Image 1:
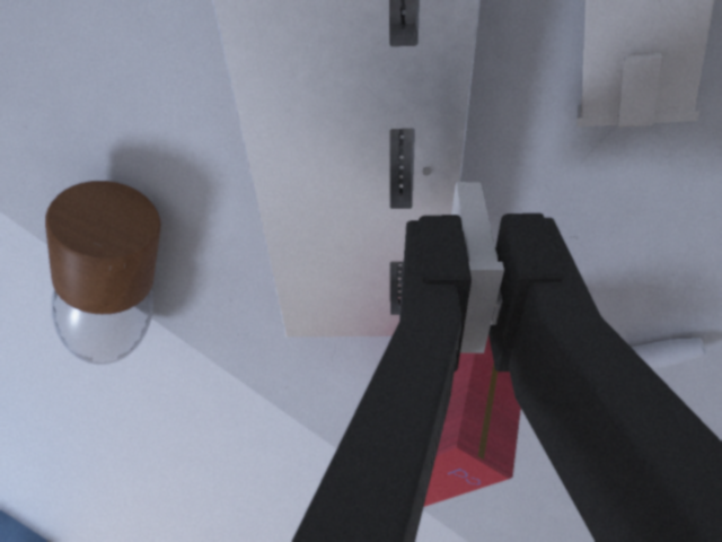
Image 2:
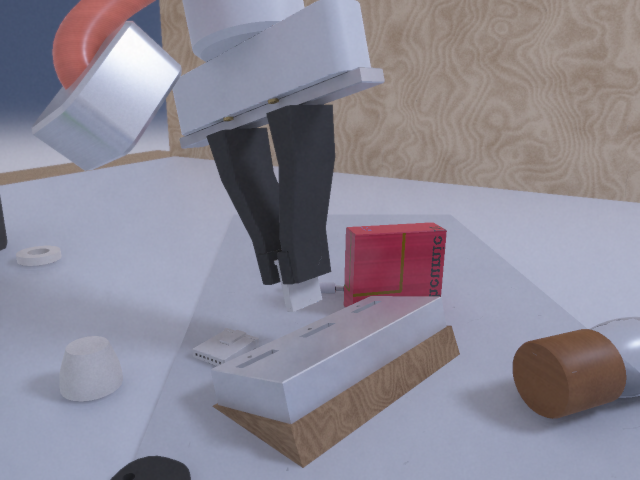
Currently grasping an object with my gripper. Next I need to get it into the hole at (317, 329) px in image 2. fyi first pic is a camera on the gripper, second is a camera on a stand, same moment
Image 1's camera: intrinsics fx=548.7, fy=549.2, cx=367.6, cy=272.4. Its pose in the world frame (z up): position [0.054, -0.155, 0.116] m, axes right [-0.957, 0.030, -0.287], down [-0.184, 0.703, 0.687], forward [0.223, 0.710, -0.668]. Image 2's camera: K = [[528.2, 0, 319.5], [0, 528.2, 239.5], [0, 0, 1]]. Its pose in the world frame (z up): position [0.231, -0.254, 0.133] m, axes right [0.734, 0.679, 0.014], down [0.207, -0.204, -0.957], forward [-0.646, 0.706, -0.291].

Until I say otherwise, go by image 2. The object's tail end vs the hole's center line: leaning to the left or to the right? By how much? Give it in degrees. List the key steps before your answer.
Leading end at (305, 305)
10 mm back along its center line: (301, 286)
If it were straight, that would be at (301, 286)
The difference has a component of 0.1 px to the left
At about 2.02 px/mm, that's 0.1 / 2.02 = 0.0 mm
Its tail end leans asin(0.0 / 10) = 0° that way
So: 0 deg

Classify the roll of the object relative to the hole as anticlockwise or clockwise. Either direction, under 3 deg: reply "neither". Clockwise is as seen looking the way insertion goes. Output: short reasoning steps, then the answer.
Across its leading end, its midline runs from (289, 312) to (319, 299)
Matched to the hole, that would run from (290, 312) to (319, 299)
So it's rolled about 2° clockwise
So: neither

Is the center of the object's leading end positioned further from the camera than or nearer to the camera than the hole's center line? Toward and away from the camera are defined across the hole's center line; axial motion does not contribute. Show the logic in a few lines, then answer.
Image 2: leading end at (305, 305), hole at (317, 329)
Image 1: leading end at (462, 221), hole at (401, 171)
Let g be the gap along the axis, d the offset away from image 2's camera, and s the offset to the right in image 2
s ≈ -3.8 mm
In image 2 it looks 12.8 mm out along the axis: 0.97 g + 0.26 d = 12.8
In image 1 it looks 12.1 mm across the axis (right is positive): 0.69 d - 0.72 s = 12.1
Solving: g = 9.6 mm, d = 13.6 mm
So: further

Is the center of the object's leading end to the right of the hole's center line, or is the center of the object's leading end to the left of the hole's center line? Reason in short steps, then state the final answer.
Leading end at (305, 305), hole at (317, 329)
Gap along the axis ≈ 9.6 mm
Pushed straight in, it lands at (308, 324)
Its miss has a component of 7.7 px to the left
Scale that way ≈ 2.06 px/mm
Offset = 7.7 / 2.06 = 3.7 mm
So: left

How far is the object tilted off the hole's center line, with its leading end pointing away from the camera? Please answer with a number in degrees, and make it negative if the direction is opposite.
1
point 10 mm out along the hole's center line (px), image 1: (403, 199)
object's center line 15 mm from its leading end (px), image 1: (470, 271)
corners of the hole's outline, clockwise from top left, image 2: (298, 336), (328, 322), (336, 323), (306, 337)
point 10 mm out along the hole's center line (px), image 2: (313, 309)
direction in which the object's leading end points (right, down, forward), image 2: [0.20, 0.97, 0.12]
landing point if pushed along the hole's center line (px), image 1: (457, 193)
